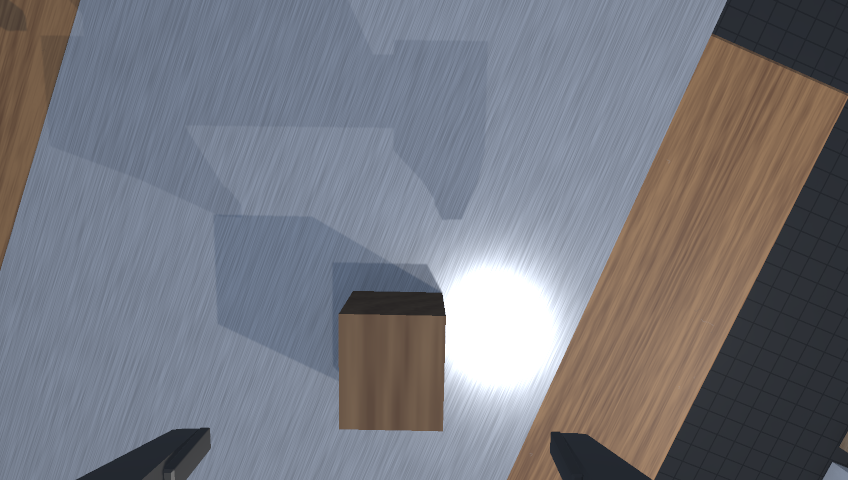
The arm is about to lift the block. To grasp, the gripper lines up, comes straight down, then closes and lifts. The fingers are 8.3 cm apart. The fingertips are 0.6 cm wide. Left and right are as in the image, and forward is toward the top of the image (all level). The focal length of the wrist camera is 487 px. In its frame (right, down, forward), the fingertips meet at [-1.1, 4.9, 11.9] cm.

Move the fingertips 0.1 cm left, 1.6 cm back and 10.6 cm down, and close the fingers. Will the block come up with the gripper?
Yes
